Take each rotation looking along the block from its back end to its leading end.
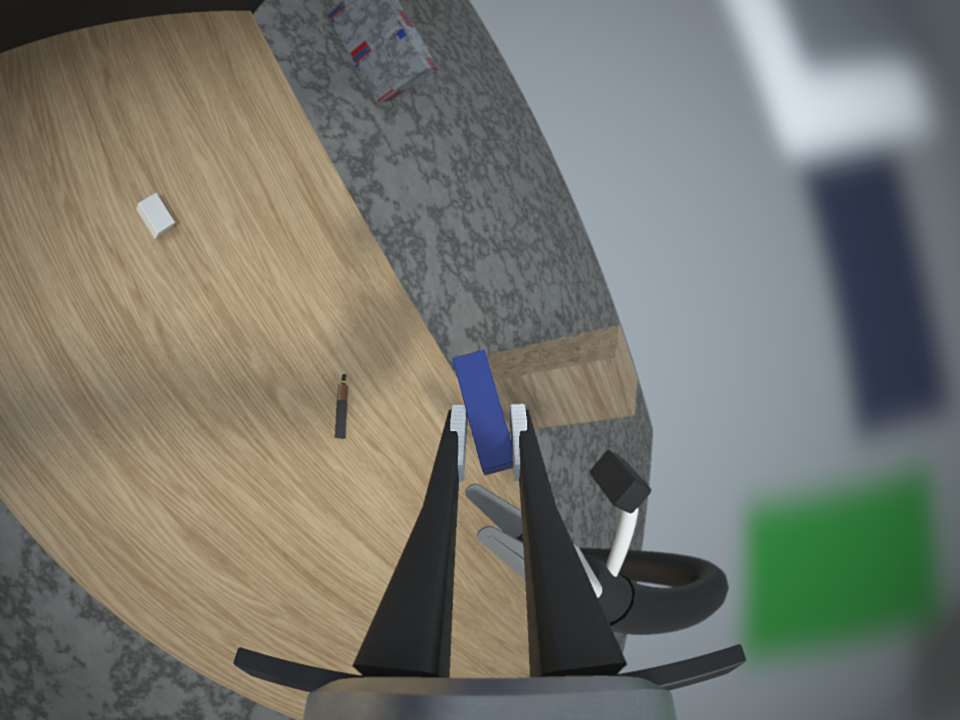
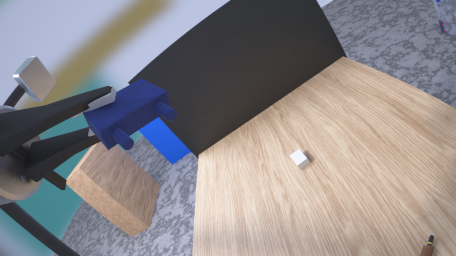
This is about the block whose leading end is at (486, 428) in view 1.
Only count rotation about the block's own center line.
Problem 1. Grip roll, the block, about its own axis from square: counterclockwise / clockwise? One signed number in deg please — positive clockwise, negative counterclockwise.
-15
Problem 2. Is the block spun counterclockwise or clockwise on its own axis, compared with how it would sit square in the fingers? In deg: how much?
15° counterclockwise
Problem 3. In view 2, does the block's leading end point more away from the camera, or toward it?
toward
